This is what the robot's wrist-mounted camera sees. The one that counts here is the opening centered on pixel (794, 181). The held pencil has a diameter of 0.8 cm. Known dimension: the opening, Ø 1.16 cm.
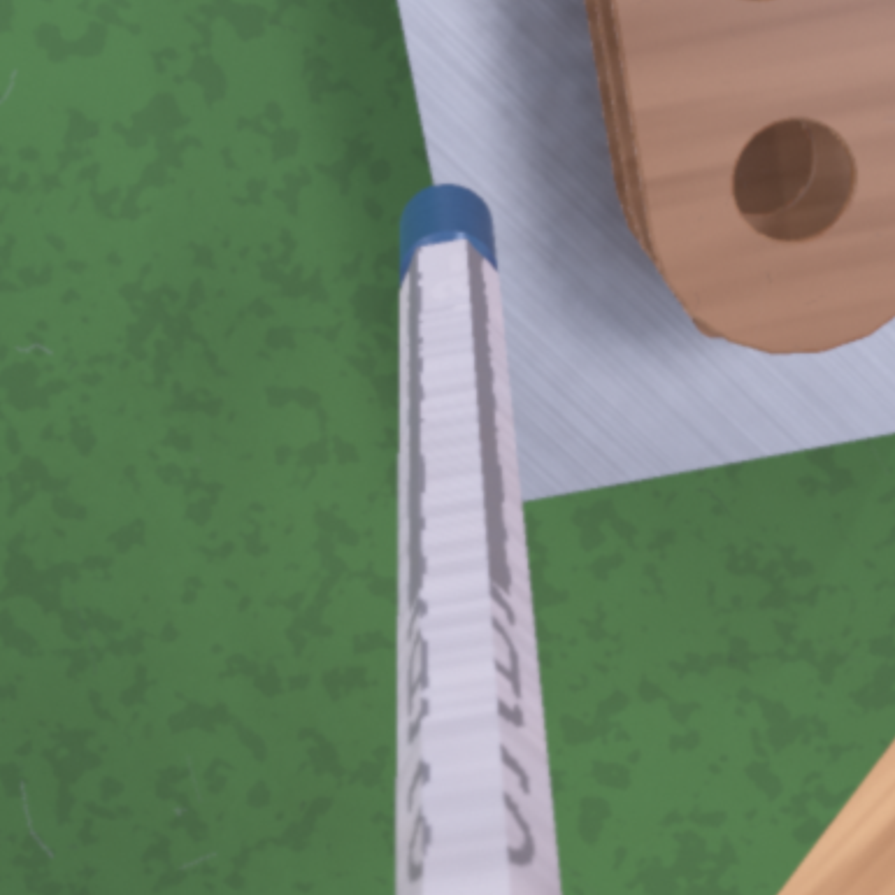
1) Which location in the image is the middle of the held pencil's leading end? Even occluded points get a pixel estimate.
[446, 222]
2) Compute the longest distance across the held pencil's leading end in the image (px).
70 px
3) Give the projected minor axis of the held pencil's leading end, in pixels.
64 px
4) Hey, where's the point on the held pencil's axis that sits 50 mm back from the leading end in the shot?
[462, 560]
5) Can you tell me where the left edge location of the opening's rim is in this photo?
[733, 181]
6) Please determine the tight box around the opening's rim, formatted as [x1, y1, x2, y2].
[733, 120, 854, 242]
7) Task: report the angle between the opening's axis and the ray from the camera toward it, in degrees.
13°
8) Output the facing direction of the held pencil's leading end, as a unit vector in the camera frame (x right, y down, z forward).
[-0.02, -0.55, 0.83]
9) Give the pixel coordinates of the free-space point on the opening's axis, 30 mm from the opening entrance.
[866, 225]
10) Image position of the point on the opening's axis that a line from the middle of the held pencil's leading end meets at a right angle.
[831, 204]
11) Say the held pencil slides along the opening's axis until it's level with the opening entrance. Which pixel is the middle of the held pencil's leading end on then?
[447, 198]
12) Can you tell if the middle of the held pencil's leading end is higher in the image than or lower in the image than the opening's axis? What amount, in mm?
lower, 2 mm
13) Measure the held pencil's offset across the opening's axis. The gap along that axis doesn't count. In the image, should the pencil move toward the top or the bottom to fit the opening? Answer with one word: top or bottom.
top
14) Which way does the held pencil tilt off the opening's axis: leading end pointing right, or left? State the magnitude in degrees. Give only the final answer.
left, 1°
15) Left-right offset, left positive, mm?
33 mm
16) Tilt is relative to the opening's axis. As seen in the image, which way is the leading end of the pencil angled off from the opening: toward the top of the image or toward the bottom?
top
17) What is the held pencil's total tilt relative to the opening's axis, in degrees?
17°
